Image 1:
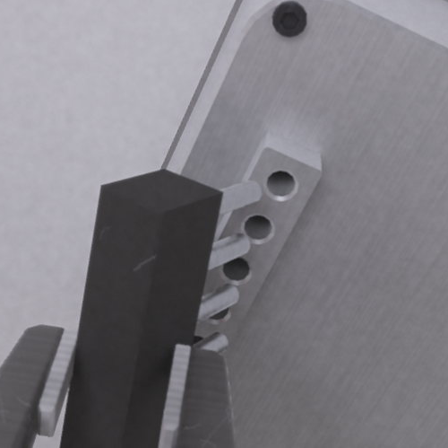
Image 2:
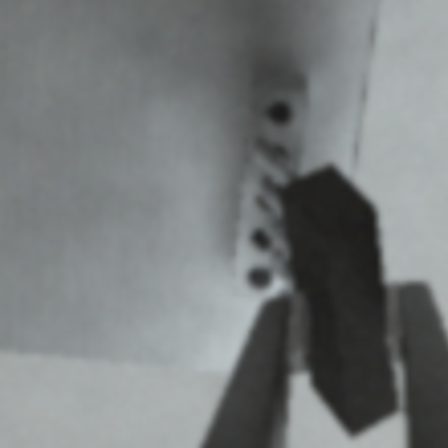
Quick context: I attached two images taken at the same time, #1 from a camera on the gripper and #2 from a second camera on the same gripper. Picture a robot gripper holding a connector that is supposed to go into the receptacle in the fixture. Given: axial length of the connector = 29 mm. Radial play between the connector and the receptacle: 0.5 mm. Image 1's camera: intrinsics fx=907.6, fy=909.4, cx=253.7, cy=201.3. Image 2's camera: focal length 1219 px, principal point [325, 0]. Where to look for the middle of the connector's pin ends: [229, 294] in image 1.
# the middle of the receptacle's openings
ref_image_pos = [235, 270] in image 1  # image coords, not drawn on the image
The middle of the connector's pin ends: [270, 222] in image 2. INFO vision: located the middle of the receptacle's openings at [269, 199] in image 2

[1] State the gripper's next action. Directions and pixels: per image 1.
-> Swing the connector's back end 29° right and 10° away from the camera, pivoting on its leading end. Roll it 15° clockwise, as seen from its back end. Then slide it straight in.
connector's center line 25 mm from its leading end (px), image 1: [122, 349]
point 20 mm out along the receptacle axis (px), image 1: [224, 347]
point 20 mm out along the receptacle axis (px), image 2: [264, 271]
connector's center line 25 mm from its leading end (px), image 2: [351, 314]
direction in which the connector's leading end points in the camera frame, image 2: [-0.50, -0.40, 0.77]
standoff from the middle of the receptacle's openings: 6.9 mm
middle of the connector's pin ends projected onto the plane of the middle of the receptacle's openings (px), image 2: [271, 199]
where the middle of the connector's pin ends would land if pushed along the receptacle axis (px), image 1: [233, 269]

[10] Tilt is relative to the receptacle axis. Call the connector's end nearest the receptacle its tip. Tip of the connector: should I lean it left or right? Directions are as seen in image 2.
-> Right.
